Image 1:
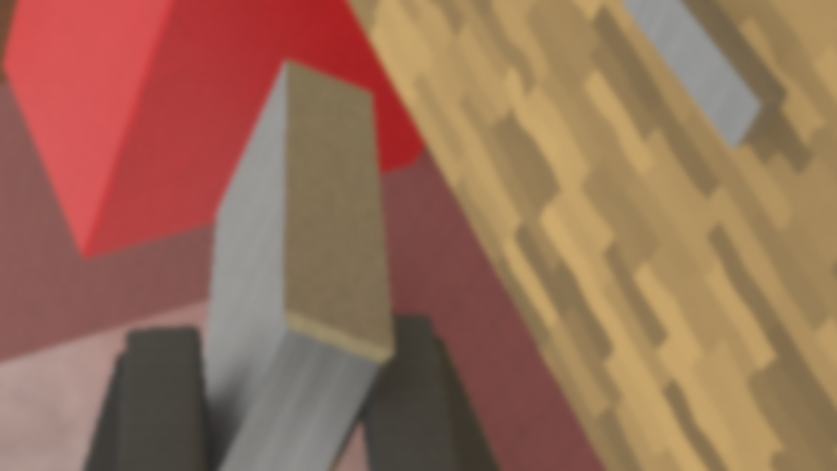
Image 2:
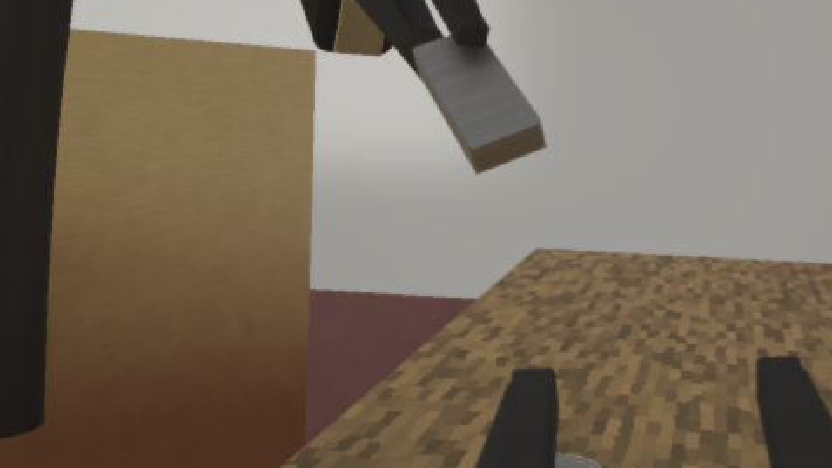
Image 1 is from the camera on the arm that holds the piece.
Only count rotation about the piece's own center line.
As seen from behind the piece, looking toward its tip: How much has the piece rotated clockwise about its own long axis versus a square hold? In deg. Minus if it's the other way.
26

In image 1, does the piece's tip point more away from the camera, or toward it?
Away

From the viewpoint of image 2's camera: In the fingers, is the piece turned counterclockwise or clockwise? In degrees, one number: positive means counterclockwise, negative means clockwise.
26
